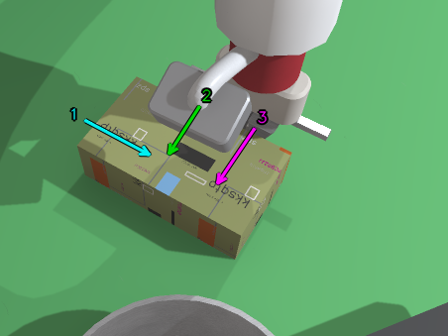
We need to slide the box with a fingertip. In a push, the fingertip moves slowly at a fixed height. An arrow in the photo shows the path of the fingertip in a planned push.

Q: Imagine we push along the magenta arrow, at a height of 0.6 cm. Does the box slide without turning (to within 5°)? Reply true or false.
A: false

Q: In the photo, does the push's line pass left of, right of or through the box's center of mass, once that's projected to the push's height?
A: Right of it

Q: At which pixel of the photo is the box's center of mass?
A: [183, 164]

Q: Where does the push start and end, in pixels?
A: From [254, 129] to [217, 182]
